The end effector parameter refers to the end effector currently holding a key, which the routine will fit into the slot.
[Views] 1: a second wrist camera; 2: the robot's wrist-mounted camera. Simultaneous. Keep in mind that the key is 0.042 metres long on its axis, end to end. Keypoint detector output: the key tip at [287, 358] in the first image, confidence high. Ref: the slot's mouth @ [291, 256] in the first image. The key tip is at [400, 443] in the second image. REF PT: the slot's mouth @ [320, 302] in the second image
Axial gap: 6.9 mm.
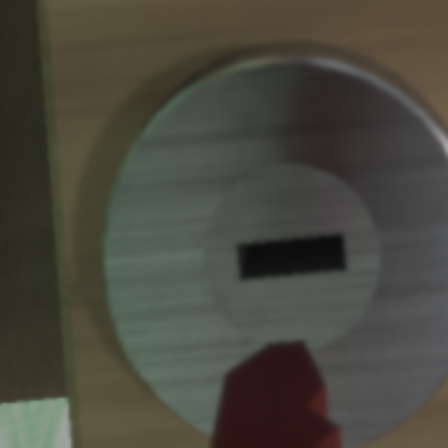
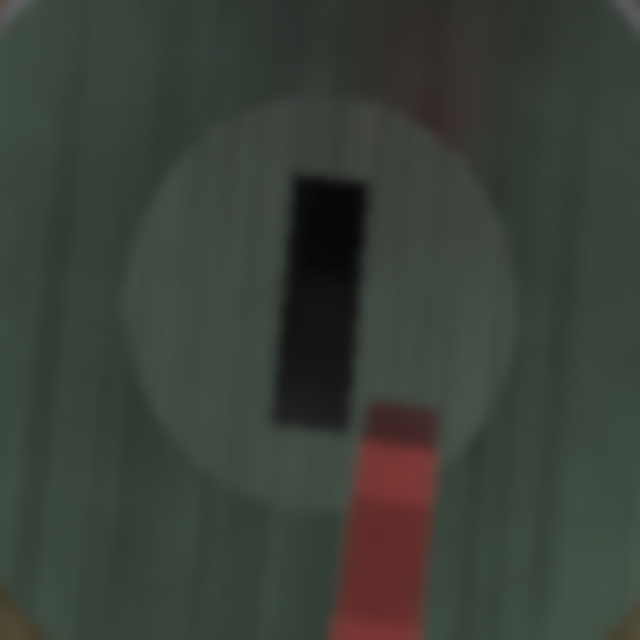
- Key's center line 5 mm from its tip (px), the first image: [282, 406]
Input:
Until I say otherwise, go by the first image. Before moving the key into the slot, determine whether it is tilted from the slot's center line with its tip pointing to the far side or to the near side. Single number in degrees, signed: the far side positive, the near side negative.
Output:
+1
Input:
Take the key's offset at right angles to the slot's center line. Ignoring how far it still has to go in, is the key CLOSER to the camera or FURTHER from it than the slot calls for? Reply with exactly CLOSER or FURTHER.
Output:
FURTHER
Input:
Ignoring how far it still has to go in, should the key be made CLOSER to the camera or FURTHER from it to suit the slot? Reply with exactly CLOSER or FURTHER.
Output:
CLOSER
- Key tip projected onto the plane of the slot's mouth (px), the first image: [294, 300]
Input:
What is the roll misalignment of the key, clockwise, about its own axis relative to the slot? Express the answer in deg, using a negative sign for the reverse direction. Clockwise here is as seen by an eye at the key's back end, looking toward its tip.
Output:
+1
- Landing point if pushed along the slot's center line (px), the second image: [411, 314]
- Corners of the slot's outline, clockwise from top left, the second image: [292, 171], [370, 179], [349, 434], [270, 425]
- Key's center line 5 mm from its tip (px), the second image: [387, 551]
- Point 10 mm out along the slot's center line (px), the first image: [281, 337]
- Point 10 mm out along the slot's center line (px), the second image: [289, 493]
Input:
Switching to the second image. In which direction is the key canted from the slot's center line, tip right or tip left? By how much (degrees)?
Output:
1° right
